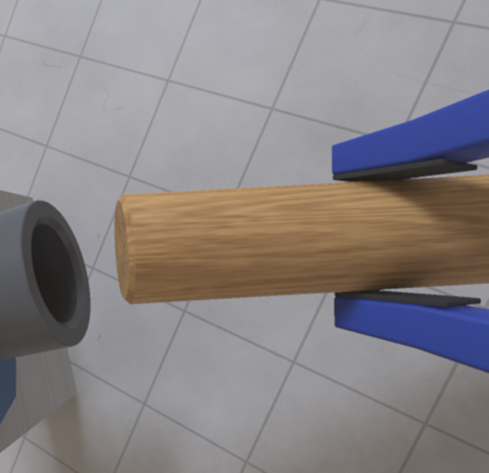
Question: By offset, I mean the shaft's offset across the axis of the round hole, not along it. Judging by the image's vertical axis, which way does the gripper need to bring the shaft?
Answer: Down
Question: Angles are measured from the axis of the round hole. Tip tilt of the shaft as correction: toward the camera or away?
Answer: As correction, the tip should be tilted 23.2° away from the camera.
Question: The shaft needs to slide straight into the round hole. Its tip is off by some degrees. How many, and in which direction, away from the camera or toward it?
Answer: 23.2 degrees, toward the camera.
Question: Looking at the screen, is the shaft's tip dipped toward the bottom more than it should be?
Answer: No
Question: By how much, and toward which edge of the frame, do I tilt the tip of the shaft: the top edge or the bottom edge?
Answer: 11.5° toward the bottom edge
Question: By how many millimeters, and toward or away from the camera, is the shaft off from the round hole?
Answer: 4 mm toward the camera.
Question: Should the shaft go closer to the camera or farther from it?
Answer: Farther
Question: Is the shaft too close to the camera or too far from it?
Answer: Too close
